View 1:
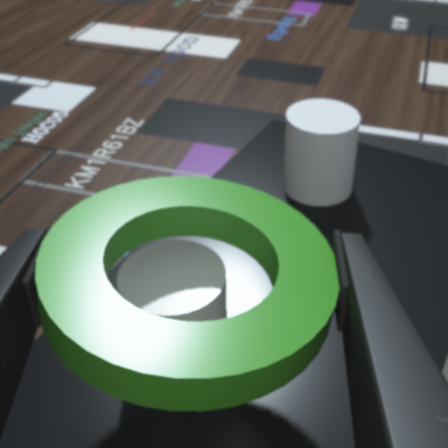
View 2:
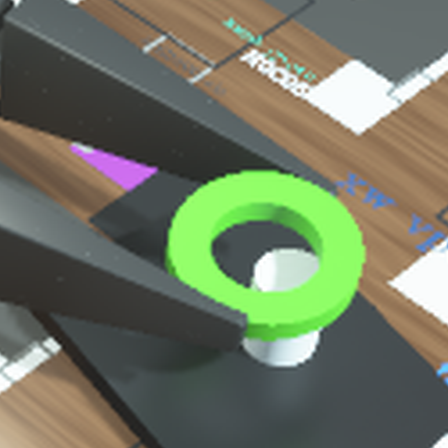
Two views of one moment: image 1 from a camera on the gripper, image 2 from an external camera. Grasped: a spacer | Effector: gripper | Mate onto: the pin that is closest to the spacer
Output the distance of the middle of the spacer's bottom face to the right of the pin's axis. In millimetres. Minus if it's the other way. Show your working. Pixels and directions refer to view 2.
Lower end at [262, 264], pin at [293, 276]
Gap along the axis ≈ 4.5 mm
Pushed straight on, it lands at [259, 275]
Its miss has a component of 33.7 px left
Scale that way ≈ 3.55 px/mm
Offset = 33.7 / 3.55 = 9.5 mm
Final answer: -9.5
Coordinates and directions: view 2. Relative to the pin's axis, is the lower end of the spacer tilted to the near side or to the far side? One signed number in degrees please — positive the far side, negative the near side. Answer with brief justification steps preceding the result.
If it were straight, the spacer would be seen about 45° from end-on
It's seen about 39° from end-on
Its top leans 45 - 39 = 6° to the near side, so its lower end points to the far side
Final answer: +6
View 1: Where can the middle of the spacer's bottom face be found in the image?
[190, 288]
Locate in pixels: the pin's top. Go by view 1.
[172, 274]
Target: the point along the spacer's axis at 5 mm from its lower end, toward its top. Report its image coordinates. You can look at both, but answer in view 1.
[191, 268]
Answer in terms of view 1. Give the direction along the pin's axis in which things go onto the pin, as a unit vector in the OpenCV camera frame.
[-0.02, 0.84, 0.55]
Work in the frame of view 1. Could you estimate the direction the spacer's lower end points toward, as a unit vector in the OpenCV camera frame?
[-0.12, 0.84, 0.52]
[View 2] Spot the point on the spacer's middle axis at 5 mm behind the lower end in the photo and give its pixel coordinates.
[264, 253]
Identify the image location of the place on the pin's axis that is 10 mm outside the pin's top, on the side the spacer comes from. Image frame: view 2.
[300, 252]
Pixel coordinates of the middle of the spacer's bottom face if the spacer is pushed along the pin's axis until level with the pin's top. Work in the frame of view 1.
[191, 305]
